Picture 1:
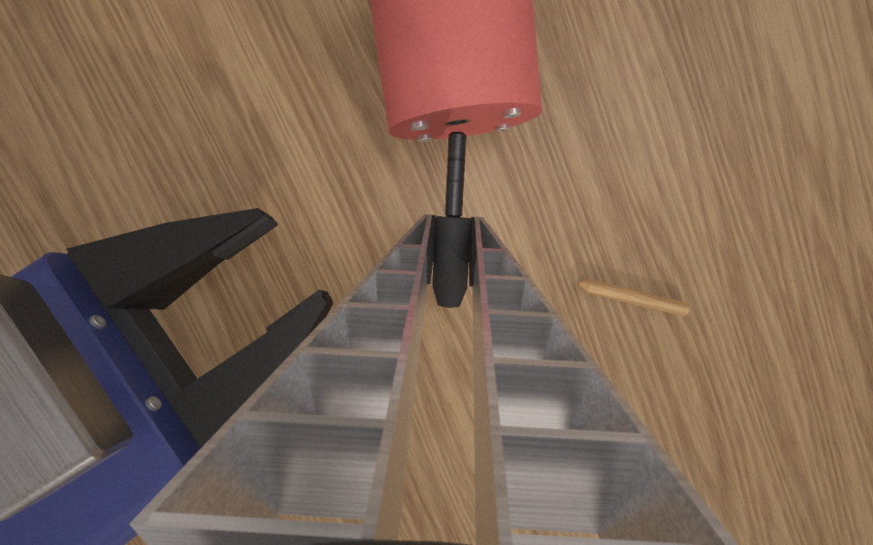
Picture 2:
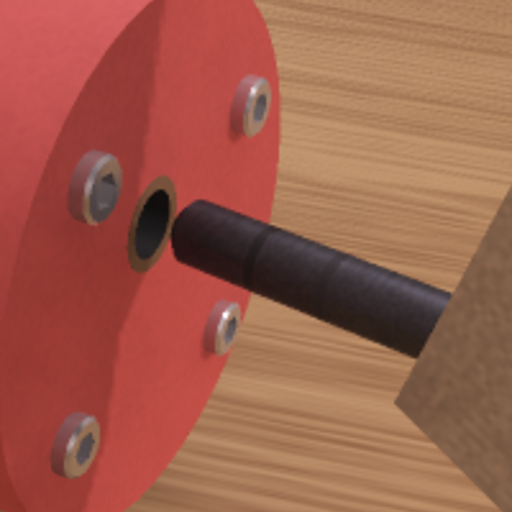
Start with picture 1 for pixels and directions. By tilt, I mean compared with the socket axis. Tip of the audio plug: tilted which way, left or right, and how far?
9.9° to the right
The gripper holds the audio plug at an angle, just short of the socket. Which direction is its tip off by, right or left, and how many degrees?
Right, 9.9 degrees
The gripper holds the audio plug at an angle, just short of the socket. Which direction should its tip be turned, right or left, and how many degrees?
Left, 9.9 degrees
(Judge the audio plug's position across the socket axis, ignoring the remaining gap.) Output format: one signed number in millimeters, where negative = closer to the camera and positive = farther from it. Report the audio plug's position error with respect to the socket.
-0.8
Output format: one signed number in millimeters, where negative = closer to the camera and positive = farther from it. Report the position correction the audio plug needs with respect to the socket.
0.8
